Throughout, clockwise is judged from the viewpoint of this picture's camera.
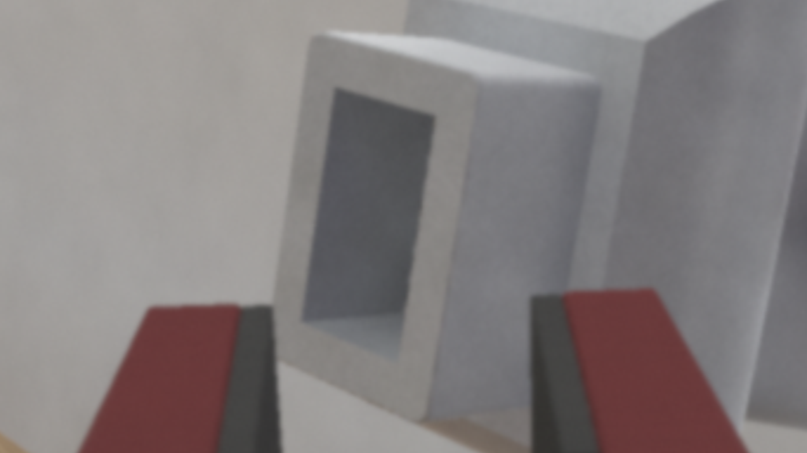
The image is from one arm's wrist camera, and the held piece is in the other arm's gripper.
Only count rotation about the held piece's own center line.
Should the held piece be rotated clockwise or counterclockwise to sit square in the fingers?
counterclockwise
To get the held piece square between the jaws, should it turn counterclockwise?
yes
